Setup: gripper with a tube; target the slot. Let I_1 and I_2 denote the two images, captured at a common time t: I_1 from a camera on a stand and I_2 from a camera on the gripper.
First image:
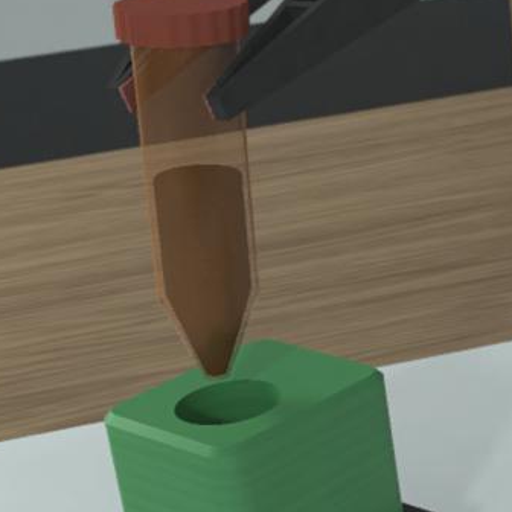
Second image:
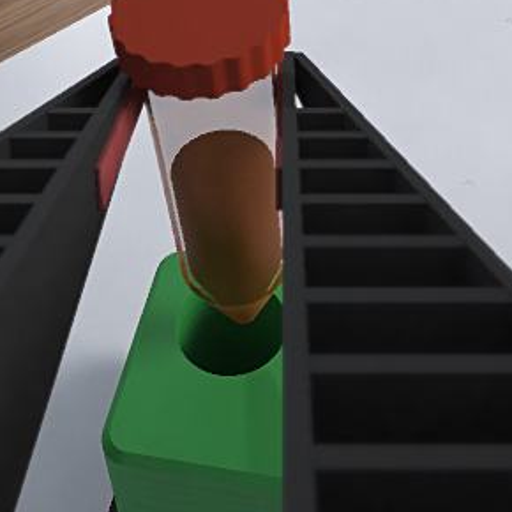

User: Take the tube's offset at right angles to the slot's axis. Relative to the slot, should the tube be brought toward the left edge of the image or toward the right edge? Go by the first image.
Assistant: It should be brought toward the right edge.
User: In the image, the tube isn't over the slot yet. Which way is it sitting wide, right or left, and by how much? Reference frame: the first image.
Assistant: Left, 1.4 mm
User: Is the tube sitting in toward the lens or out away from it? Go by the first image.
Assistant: out
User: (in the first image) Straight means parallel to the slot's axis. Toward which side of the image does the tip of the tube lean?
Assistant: Left
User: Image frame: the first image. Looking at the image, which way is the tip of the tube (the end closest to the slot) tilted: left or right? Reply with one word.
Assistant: left
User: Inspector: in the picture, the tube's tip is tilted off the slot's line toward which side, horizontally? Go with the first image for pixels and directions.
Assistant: Left
